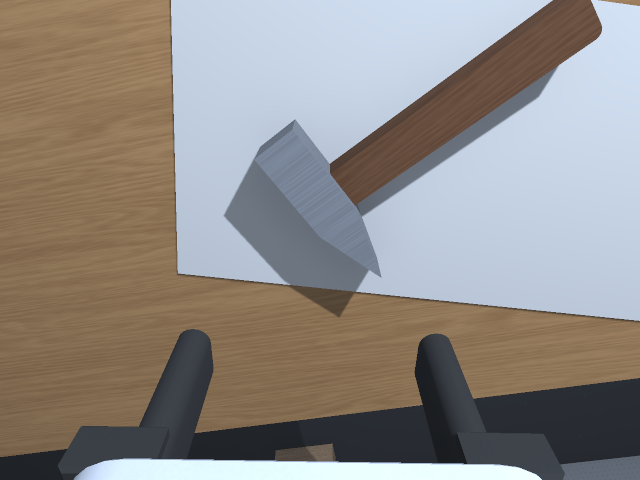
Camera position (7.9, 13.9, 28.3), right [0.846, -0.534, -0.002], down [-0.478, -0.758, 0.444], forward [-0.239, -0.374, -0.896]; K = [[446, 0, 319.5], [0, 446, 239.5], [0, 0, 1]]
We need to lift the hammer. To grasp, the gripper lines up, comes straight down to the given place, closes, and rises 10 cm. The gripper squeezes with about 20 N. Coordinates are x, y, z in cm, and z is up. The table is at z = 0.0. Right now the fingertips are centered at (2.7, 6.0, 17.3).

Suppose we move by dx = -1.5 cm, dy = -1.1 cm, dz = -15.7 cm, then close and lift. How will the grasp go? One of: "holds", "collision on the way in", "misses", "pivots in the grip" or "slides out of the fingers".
collision on the way in

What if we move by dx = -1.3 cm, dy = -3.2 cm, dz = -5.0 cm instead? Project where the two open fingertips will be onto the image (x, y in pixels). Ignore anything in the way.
(258, 338) and (400, 341)

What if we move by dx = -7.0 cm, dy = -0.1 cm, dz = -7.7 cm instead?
(138, 311) and (264, 313)

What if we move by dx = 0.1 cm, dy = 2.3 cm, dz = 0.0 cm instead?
(166, 301) and (383, 305)

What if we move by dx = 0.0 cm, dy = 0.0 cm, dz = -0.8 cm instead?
(218, 337) and (411, 340)
